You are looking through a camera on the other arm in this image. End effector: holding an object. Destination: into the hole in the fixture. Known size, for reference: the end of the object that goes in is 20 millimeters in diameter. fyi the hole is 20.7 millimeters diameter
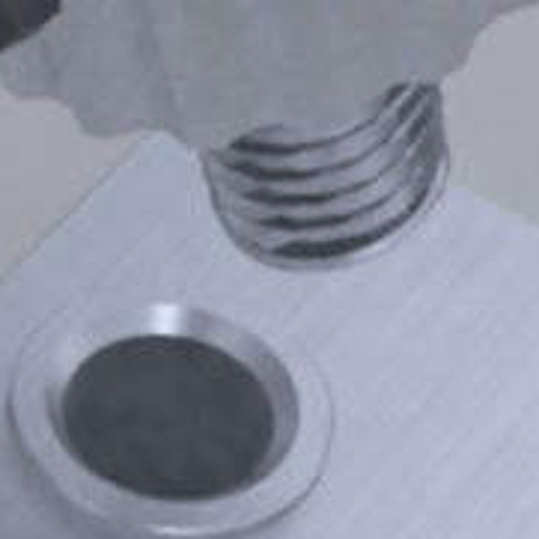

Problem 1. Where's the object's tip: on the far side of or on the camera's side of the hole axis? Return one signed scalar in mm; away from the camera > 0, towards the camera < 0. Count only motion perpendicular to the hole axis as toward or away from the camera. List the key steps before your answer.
Tip at (329, 183), hole at (171, 401)
Gap along the axis ≈ 27.1 mm
Pushed straight in, it lands at (262, 391)
Its miss has a component of 31.2 px away from the camera
Scale that way ≈ 7.93 px/mm
Offset = 31.2 / 7.93 = 3.9 mm
So: 3.9
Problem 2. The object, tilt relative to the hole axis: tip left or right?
Right
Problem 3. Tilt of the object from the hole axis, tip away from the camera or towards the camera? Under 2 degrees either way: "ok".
Away
